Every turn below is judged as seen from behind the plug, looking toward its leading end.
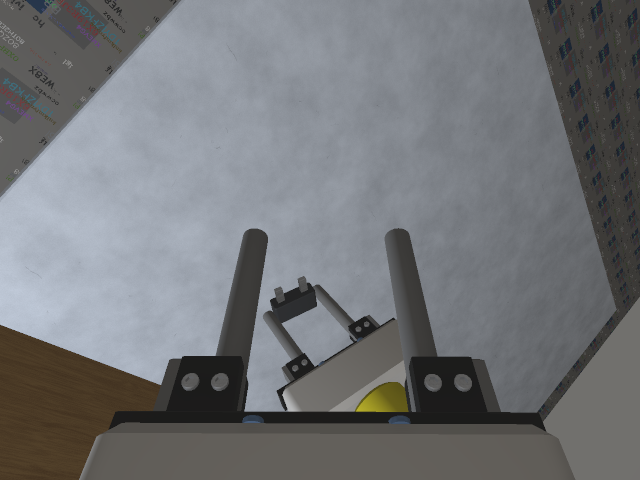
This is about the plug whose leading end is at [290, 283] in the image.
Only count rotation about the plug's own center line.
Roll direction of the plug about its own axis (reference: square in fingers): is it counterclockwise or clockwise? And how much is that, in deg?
Counterclockwise, 4.7°

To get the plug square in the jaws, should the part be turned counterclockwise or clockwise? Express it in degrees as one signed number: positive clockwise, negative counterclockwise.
4.7
